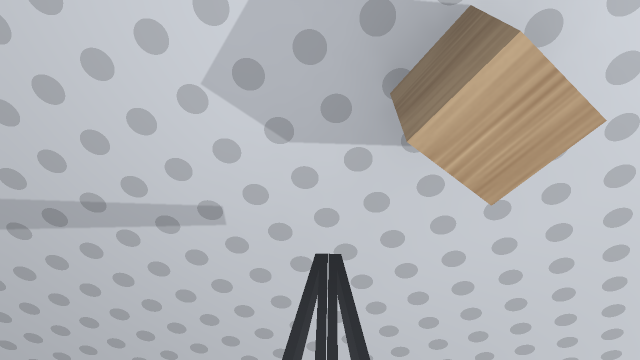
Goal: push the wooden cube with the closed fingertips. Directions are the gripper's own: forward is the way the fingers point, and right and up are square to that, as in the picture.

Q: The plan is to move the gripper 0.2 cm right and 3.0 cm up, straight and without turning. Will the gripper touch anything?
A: No

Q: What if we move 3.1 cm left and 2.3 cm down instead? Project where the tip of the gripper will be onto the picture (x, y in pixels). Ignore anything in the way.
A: [218, 316]

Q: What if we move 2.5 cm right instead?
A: [428, 266]
